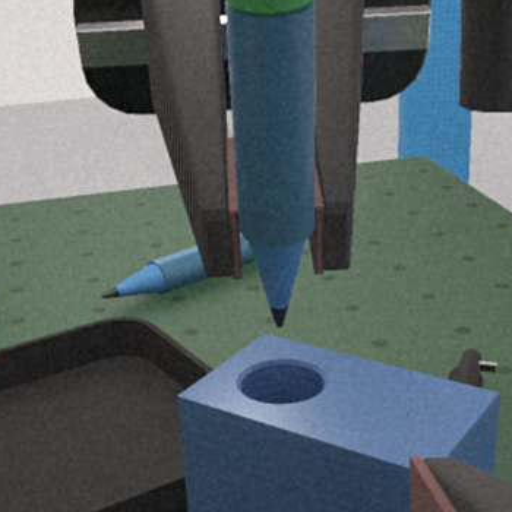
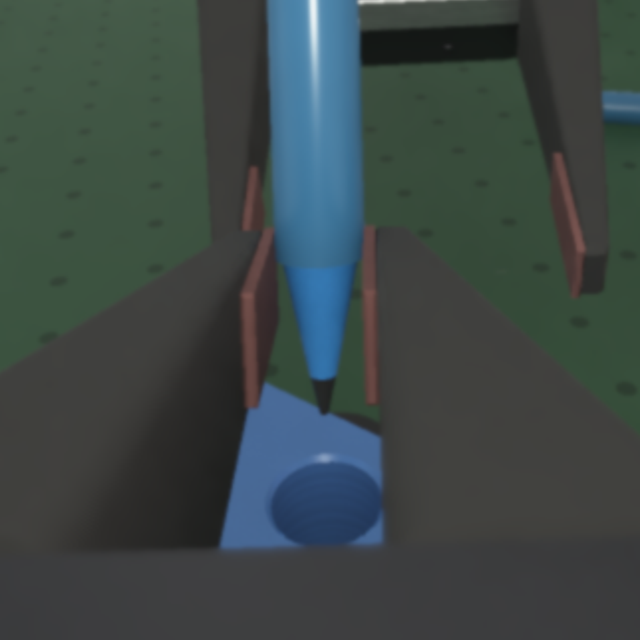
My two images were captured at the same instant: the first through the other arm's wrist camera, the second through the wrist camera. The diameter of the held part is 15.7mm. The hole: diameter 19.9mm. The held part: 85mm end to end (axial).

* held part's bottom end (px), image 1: [279, 325]
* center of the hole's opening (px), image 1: [282, 380]
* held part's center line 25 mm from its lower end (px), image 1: [277, 237]
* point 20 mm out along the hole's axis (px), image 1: [278, 303]
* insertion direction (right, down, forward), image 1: [0.05, 0.92, 0.40]
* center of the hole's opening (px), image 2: [326, 498]
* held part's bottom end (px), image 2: [324, 413]
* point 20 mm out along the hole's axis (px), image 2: [321, 406]
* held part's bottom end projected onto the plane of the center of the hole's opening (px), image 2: [327, 485]
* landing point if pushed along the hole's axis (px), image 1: [282, 387]

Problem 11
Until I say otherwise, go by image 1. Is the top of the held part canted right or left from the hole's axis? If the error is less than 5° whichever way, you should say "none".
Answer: none

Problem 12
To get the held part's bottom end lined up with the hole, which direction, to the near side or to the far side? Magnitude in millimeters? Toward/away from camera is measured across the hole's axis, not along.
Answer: 3.1 mm to the far side

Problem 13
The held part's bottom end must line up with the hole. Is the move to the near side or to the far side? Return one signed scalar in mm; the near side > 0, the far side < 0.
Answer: -3.1

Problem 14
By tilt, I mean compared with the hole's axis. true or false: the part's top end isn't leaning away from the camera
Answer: true

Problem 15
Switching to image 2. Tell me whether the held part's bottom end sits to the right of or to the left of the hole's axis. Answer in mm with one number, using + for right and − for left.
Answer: 0.4

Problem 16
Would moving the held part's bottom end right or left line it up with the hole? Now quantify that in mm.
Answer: 0.4 mm left
